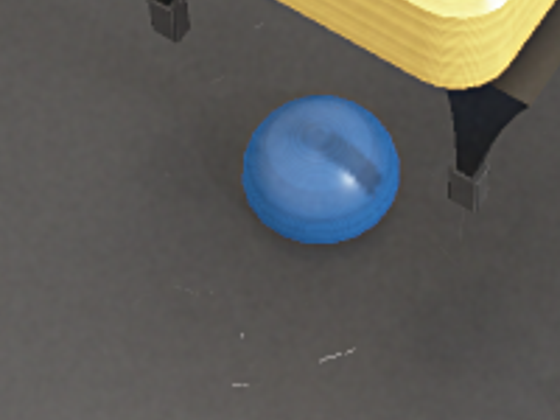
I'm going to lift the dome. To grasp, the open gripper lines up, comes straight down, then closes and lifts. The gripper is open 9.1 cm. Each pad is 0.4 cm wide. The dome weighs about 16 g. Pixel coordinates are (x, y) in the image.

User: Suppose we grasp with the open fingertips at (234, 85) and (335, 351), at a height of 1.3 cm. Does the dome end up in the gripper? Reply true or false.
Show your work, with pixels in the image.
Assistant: Way in: clear.
The fingers overlap it by 0.5 cm from their tips.
They only catch its edge, so the first finger pushes it aside.
Answer: false
